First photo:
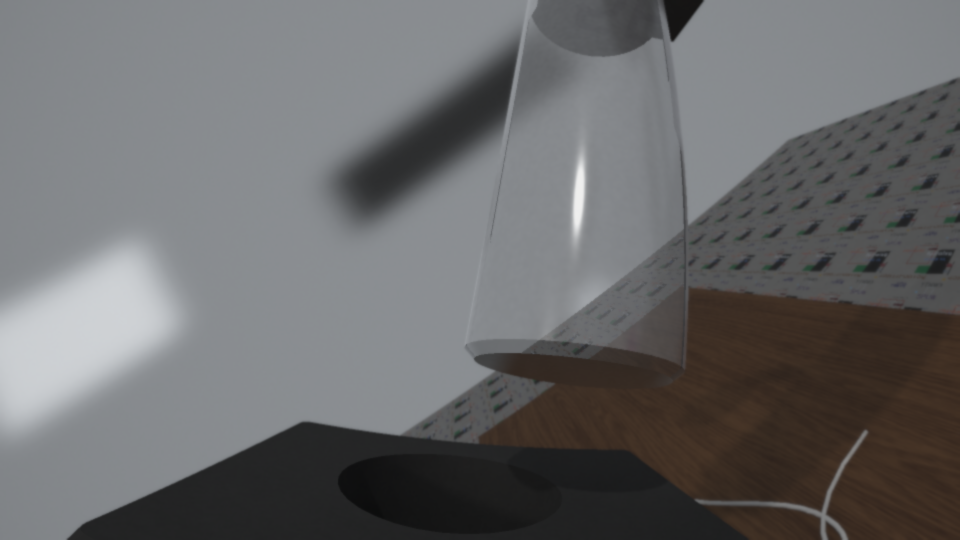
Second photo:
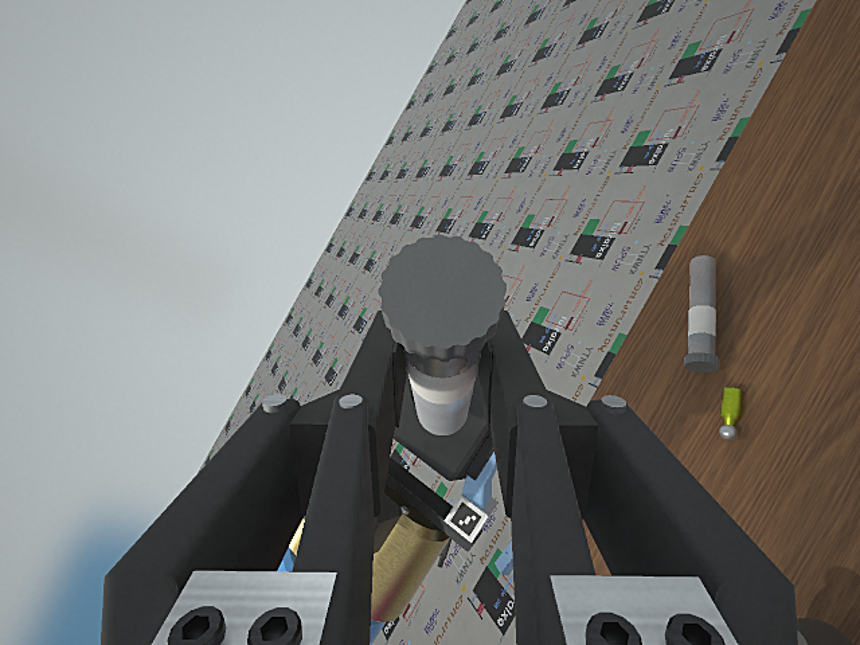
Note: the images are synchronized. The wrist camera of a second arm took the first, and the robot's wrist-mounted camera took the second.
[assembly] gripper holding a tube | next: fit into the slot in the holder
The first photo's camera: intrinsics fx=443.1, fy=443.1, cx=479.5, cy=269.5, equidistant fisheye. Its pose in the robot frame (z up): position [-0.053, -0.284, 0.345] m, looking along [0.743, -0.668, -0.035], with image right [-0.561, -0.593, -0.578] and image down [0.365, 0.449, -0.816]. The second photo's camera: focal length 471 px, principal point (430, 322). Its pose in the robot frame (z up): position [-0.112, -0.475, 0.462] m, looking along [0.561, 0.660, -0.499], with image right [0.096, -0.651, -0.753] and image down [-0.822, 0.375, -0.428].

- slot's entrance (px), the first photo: (450, 485)
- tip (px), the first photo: (572, 374)
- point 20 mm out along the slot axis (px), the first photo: (464, 327)
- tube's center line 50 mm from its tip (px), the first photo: (596, 47)
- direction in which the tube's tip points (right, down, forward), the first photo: [-0.17, 0.93, -0.33]
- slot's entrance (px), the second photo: (436, 389)
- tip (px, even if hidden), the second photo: (442, 410)
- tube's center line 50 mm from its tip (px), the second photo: (442, 380)
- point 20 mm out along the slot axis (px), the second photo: (428, 383)
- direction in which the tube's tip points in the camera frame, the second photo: [0.02, 0.40, 0.92]
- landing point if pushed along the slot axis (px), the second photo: (448, 414)
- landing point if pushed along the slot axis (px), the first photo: (556, 511)
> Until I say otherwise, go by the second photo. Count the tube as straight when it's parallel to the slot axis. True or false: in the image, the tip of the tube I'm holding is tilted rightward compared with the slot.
False
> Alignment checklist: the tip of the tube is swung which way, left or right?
left
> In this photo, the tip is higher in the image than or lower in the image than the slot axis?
lower
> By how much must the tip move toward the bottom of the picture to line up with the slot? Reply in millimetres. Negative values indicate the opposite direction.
-12.6
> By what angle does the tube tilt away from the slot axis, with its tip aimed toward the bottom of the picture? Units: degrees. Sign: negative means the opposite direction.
6
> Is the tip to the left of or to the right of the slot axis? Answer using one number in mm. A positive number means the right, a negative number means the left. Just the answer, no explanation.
6.0
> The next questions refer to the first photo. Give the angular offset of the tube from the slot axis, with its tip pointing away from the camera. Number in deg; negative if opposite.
-12
